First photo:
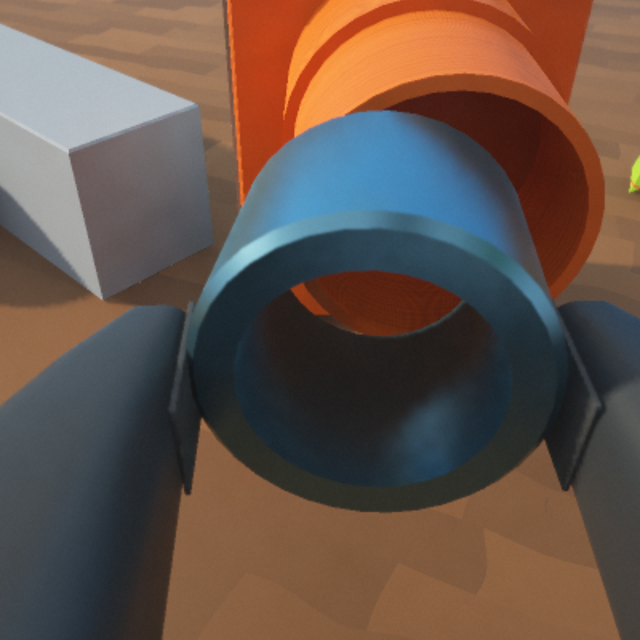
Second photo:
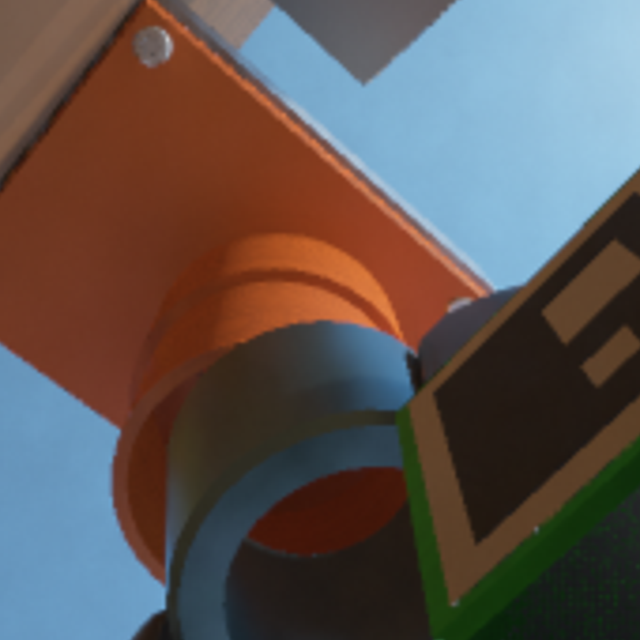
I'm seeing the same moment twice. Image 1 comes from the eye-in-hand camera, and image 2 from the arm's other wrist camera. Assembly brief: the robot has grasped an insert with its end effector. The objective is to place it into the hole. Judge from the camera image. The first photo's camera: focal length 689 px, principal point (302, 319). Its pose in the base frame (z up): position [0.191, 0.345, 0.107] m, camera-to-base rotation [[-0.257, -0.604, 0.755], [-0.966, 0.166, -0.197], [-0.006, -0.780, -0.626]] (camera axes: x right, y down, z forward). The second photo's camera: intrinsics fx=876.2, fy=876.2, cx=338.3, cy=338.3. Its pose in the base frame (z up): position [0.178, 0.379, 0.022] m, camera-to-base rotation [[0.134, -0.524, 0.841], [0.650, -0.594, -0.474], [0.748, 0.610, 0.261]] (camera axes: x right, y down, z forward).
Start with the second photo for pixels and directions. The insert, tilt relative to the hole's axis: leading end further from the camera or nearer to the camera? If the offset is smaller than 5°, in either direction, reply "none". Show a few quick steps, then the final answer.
If it were straight, the insert would be seen about 28° from end-on
It's seen about 28° from end-on
Its back end leans 28 - 28 = 0°
Answer: none

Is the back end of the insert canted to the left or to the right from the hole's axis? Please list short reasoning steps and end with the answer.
Leading end at (317, 461)
20 mm back along its center line: (347, 547)
If it were straight, that would be at (323, 551)
The difference has a component of 24.5 px to the right
At about 9.64 px/mm, that's 24.5 / 9.64 = 2.5 mm
Its back end leans asin(2.5 / 20) = 7° that way, so its leading end points to the left
Answer: Right

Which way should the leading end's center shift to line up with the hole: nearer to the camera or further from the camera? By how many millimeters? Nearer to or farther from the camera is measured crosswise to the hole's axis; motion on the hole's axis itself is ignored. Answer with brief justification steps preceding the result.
The second photo: leading end at (317, 461), hole at (272, 489)
The first photo: leading end at (378, 252), hole at (442, 229)
Let g be the gap along the axis, d the offset away from the second photo's camera, and s the offset to the right in the second photo
s ≈ 5.8 mm
In the second photo it looks -3.5 mm out along the axis: 0.49 g + 0.87 d - 0.04 s = -3.5
In the first photo it looks 0.7 mm out along the axis: 0.54 g - 0.32 d - 0.78 s = 0.7
Solving: g = 5.6 mm, d = -6.9 mm
Answer: 6.9 mm further

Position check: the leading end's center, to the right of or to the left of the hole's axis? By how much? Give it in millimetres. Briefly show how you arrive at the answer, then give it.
Leading end at (317, 461), hole at (272, 489)
Gap along the axis ≈ 5.5 mm
Pushed straight in, it lands at (315, 441)
Its miss has a component of 44.3 px to the right
Scale that way ≈ 7.58 px/mm
Offset = 44.3 / 7.58 = 5.8 mm
Answer: 5.8 mm right

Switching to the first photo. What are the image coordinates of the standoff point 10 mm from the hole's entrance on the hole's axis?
(453, 271)

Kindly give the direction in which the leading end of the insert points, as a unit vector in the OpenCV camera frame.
[0.12, -0.55, 0.82]

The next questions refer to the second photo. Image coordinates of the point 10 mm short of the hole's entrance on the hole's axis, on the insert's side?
(270, 529)

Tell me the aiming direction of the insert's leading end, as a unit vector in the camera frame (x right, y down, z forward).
[-0.18, -0.31, 0.93]

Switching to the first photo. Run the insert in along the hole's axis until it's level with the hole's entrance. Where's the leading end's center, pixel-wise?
(376, 229)
